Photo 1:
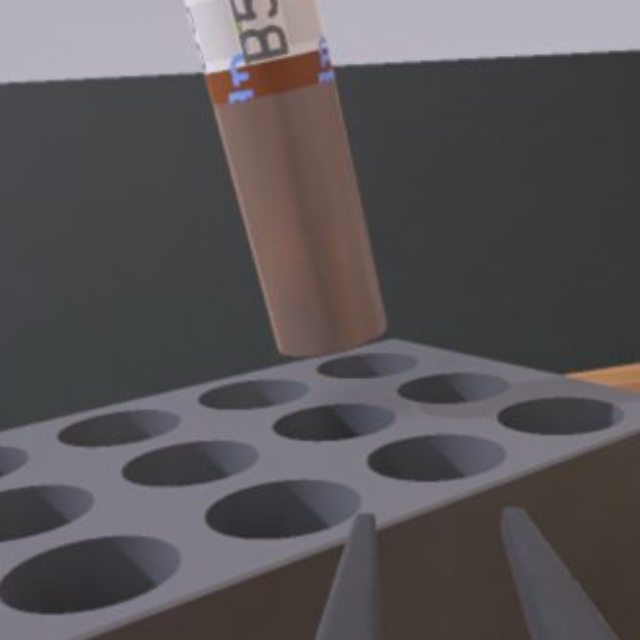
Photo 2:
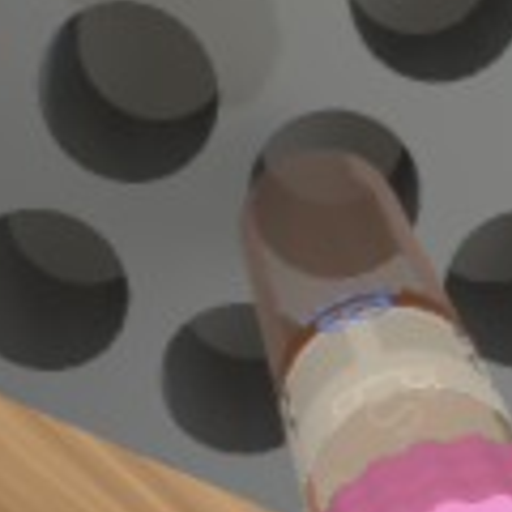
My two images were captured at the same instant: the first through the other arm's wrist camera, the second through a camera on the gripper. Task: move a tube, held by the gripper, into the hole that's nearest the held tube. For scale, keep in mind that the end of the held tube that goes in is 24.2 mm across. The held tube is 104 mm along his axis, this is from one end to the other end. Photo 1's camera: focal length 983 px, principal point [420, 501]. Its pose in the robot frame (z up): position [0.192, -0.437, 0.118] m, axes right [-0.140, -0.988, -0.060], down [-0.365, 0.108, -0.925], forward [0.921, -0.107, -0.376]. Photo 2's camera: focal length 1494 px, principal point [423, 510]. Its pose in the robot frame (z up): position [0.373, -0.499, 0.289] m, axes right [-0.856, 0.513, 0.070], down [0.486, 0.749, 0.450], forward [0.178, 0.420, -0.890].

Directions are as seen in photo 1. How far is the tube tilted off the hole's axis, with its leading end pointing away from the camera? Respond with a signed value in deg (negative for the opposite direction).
4
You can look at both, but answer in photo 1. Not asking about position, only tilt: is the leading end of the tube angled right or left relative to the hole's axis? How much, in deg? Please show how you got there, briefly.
Leading end at [333, 340]
50 mm back along its center line: [275, 98]
If it were straight, that would be at [310, 93]
The difference has a component of 34.9 px left
At about 5.08 px/mm, that's 34.9 / 5.08 = 6.9 mm
Its back end leans asin(6.9 / 50) = 8° that way, so its leading end points right
Final answer: Right, 8°
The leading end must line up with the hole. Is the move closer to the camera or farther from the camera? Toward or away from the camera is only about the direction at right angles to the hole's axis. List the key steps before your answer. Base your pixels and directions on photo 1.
Photo 1: leading end at [333, 340], hole at [334, 421]
Photo 2: leading end at [319, 226], hole at [335, 196]
Let g be the gap along the axis, d the offset away from photo 1's camera, and s the offset to the right in photo 1
s ≈ 1.6 mm
In photo 1 it looks 17.7 mm out along the axis: 0.96 g + 0.29 d = 17.7
In photo 2 it looks -2.7 mm across the axis (right is positive): -0.89 d - 0.45 s = -2.7
Solving: g = 17.8 mm, d = 2.2 mm
Final answer: Closer
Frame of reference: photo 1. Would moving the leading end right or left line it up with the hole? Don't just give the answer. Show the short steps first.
Leading end at [333, 340], hole at [334, 421]
Gap along the axis ≈ 17.8 mm
Pushed straight in, it lands at [341, 418]
Its miss has a component of 7.1 px right
Scale that way ≈ 4.47 px/mm
Offset = 7.1 / 4.47 = 1.6 mm
Final answer: Left
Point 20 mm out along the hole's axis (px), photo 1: [325, 333]
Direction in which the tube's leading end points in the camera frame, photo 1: [0.19, 0.88, 0.44]
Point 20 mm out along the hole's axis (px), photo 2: [337, 232]
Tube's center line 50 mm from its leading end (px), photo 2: [375, 375]
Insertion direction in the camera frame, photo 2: [-0.07, -0.45, 0.89]
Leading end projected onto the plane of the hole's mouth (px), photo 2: [318, 194]
